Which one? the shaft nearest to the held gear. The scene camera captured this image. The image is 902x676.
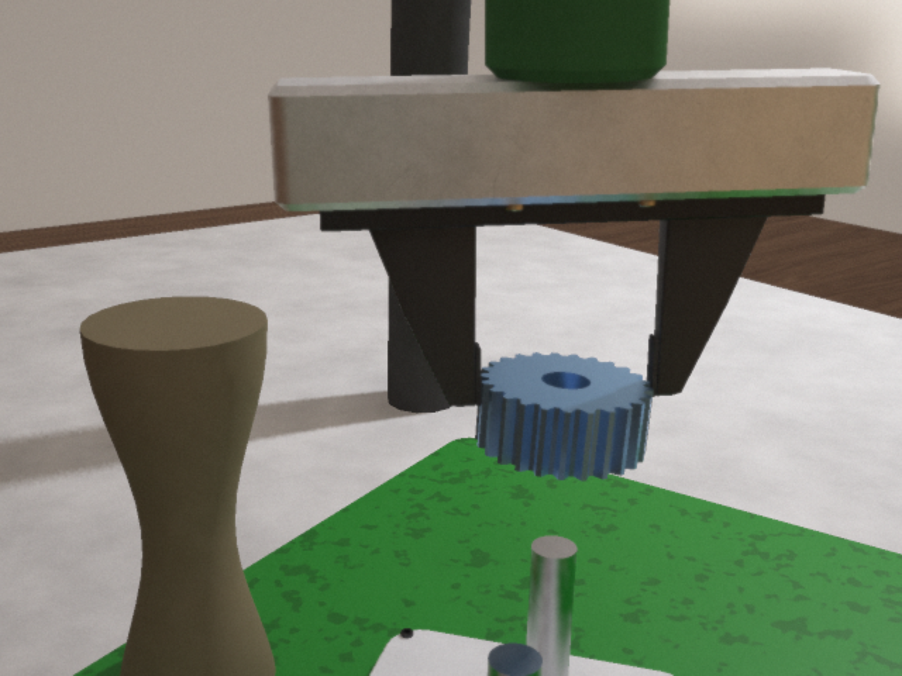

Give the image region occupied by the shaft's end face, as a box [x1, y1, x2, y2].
[531, 535, 576, 558]
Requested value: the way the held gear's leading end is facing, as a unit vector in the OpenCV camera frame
[-0.06, 0.95, 0.31]
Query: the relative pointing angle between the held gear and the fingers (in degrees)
4
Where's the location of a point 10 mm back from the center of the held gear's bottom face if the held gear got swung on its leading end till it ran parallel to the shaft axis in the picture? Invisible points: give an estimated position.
(561, 410)
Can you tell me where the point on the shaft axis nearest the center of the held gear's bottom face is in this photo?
(560, 443)
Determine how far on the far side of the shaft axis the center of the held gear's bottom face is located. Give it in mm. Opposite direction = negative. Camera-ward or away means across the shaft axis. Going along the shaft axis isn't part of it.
0.0
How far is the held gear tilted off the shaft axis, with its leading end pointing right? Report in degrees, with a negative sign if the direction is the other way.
-2
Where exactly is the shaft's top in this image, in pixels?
(554, 546)
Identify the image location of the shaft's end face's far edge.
(554, 535)
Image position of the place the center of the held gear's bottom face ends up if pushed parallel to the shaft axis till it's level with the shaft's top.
(553, 546)
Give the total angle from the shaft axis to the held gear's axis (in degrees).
2
